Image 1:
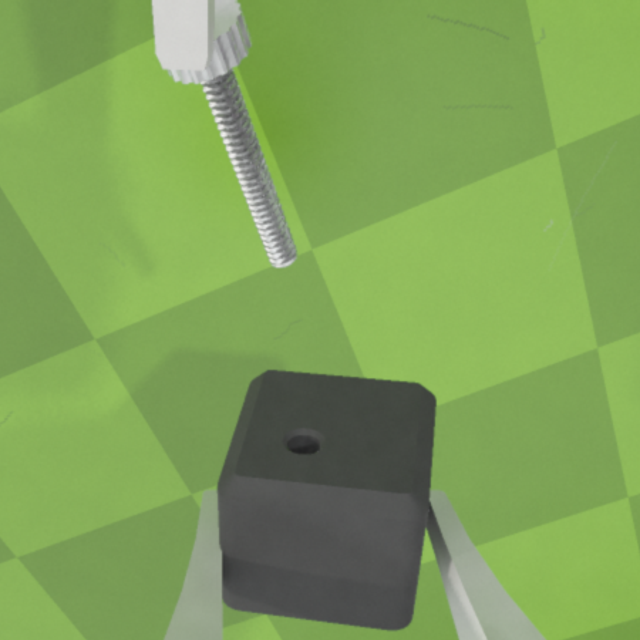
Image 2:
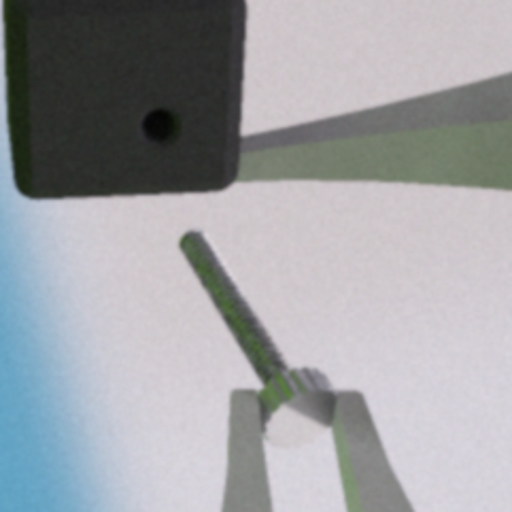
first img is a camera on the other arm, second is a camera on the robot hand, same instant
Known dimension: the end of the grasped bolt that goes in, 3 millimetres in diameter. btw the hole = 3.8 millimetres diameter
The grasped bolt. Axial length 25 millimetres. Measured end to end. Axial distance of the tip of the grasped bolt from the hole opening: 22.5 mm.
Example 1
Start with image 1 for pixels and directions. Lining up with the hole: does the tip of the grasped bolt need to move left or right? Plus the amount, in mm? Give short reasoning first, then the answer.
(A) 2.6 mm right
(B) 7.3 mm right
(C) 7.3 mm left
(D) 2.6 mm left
Tip at (284, 258), hole at (304, 441)
Gap along the axis ≈ 22.5 mm
Pushed straight in, it lands at (281, 440)
Its miss has a component of 22.8 px left
Scale that way ≈ 8.86 px/mm
Offset = 22.8 / 8.86 = 2.6 mm
So: A

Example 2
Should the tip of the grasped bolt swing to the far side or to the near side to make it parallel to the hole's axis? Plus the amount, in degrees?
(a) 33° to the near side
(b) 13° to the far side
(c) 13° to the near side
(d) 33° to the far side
c

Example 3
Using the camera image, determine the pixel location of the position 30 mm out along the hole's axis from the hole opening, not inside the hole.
(312, 184)

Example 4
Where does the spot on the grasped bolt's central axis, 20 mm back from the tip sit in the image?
(217, 76)

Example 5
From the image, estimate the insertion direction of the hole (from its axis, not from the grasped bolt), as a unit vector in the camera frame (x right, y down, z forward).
[0.03, 0.75, 0.66]

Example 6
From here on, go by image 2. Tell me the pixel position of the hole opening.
(159, 127)

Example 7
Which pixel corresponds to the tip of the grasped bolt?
(191, 239)

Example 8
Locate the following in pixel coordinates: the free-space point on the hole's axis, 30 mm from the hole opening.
(202, 249)

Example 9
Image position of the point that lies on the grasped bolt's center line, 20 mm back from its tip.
(280, 382)

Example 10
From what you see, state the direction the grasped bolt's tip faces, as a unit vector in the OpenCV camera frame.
[-0.34, -0.70, 0.63]

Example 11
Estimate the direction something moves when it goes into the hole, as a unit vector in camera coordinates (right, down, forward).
[-0.08, -0.54, 0.84]

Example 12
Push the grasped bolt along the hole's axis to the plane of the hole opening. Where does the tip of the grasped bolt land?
(161, 149)

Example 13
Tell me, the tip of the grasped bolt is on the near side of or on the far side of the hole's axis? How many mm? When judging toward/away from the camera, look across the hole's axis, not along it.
far side, 2.5 mm

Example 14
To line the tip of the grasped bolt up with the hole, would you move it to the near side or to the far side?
near side
